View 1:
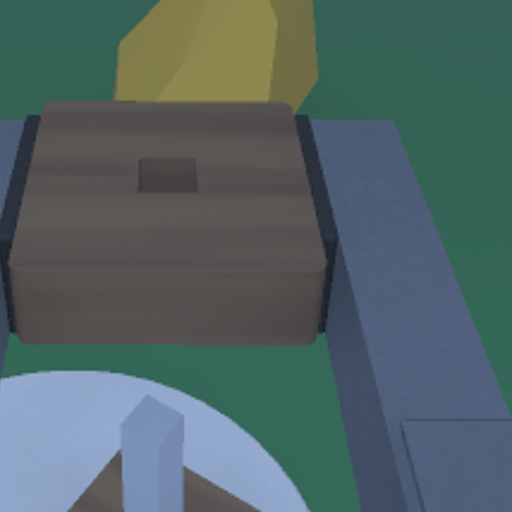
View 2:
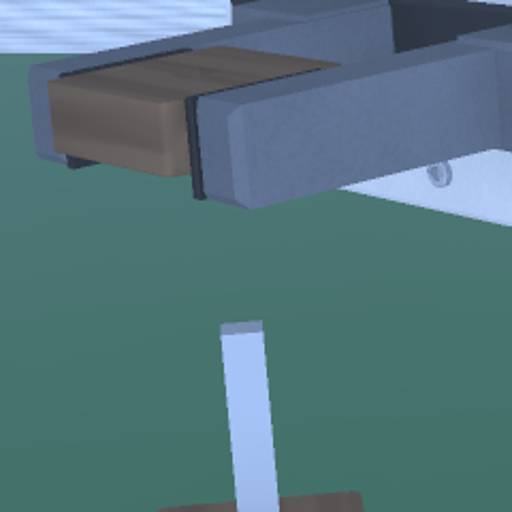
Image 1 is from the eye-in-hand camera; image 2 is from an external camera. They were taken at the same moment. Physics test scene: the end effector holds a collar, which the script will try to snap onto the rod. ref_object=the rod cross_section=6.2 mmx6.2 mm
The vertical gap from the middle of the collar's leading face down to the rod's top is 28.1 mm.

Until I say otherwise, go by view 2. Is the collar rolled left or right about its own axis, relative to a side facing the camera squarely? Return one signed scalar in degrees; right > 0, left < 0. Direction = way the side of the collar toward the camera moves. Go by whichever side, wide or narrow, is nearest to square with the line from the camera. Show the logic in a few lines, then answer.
Across its lower end, its midline runs from (107, 165) to (287, 123)
Square to the camera, that would run from (90, 154) to (308, 133)
So it's rolled about 33° right
Answer: 33

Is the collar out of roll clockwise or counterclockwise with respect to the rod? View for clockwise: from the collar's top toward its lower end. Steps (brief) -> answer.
Across its lower end, its midline runs from (107, 165) to (287, 123)
Matched to the rod, that would run from (90, 153) to (308, 133)
So it's rolled about 34° counterclockwise
Answer: Counterclockwise

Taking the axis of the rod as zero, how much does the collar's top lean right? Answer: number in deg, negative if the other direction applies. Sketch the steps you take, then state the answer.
Lower end at (199, 143)
10 mm back along its center line: (193, 76)
If it were straight, that would be at (193, 76)
The difference has a component of 0.1 px left
At about 6.91 px/mm, that's 0.1 / 6.91 = 0.0 mm
Its top leans asin(0.0 / 10) = 0° that way
Answer: 0
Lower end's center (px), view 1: (167, 245)
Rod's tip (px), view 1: (152, 419)
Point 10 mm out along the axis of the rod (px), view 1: (151, 368)
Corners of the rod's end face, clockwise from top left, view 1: (146, 394), (184, 414), (158, 447), (120, 425)
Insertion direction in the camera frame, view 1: [0.00, 0.85, 0.53]
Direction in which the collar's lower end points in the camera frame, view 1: [0.00, 0.85, 0.53]
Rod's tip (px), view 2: (241, 327)
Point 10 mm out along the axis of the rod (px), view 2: (235, 262)
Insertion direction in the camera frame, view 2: [0.09, 0.98, 0.16]
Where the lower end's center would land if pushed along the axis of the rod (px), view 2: (217, 330)
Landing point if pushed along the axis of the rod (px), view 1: (167, 401)

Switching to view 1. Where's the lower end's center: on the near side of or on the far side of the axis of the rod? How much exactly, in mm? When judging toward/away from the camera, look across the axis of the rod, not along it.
3.0 mm to the far side
